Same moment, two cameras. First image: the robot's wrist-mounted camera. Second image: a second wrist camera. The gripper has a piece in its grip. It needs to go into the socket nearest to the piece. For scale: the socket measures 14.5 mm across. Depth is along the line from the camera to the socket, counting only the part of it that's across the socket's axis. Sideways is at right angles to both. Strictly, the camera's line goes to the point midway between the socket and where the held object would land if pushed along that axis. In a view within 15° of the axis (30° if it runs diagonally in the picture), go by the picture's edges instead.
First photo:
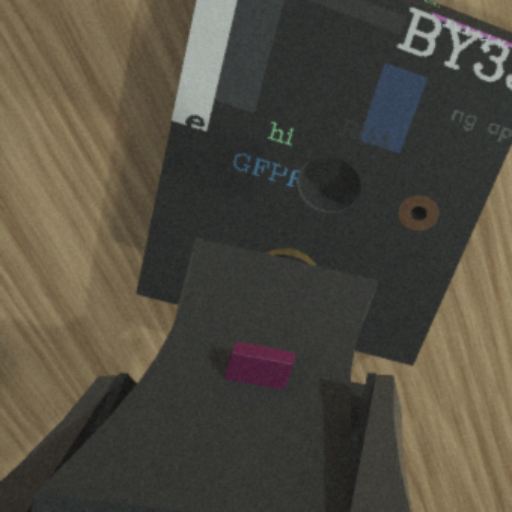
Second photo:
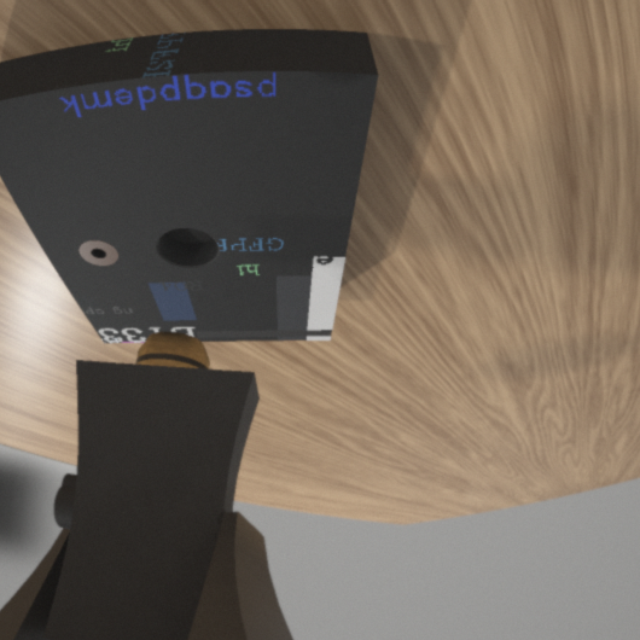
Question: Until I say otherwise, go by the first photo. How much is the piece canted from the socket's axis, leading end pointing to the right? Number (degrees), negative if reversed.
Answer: -4

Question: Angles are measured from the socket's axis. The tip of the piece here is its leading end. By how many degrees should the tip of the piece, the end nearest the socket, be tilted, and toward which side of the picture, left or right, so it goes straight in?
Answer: 4° to the right

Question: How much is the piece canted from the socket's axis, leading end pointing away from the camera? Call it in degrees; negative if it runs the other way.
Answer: 4

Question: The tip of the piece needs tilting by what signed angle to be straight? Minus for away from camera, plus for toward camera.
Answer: +4°

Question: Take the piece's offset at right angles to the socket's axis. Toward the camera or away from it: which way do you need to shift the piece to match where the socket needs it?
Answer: Toward

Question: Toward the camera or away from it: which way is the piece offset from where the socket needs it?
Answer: Away
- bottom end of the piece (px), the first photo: (286, 272)
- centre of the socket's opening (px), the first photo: (329, 185)
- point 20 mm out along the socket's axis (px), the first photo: (311, 227)
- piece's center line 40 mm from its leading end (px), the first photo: (237, 437)
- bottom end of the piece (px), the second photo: (176, 343)
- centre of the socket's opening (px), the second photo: (187, 249)
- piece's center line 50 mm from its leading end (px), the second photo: (149, 611)
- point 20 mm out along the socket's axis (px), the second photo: (178, 323)
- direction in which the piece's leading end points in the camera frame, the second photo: [0.03, -0.92, 0.39]
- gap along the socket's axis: 28 mm
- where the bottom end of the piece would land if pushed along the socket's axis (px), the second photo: (190, 231)
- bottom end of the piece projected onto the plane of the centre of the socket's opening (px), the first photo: (316, 205)
